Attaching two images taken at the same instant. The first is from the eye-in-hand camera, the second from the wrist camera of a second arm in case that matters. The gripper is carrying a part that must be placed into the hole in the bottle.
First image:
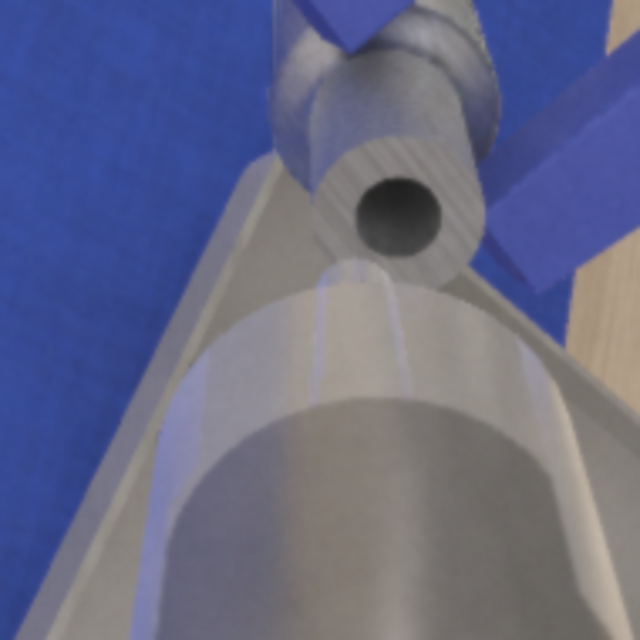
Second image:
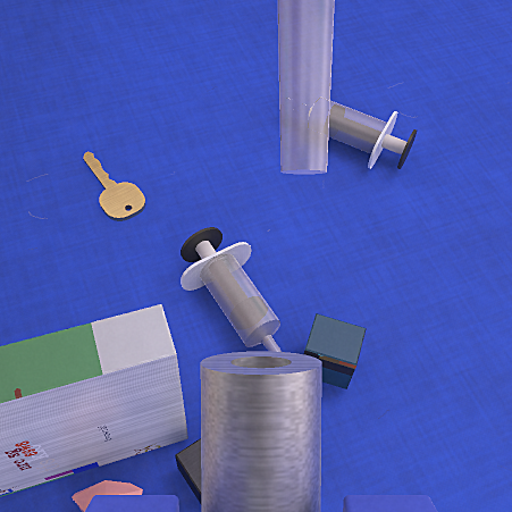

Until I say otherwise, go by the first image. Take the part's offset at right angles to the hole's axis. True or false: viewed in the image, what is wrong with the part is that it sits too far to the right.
False
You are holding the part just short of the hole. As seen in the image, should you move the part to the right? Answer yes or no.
Yes
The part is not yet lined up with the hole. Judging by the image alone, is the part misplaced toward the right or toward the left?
Toward the left
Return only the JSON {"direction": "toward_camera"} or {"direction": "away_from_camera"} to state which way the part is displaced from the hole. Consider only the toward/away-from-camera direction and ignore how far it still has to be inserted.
{"direction": "toward_camera"}
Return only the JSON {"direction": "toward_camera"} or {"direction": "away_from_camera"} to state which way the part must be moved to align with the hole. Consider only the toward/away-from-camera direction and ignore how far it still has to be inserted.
{"direction": "away_from_camera"}
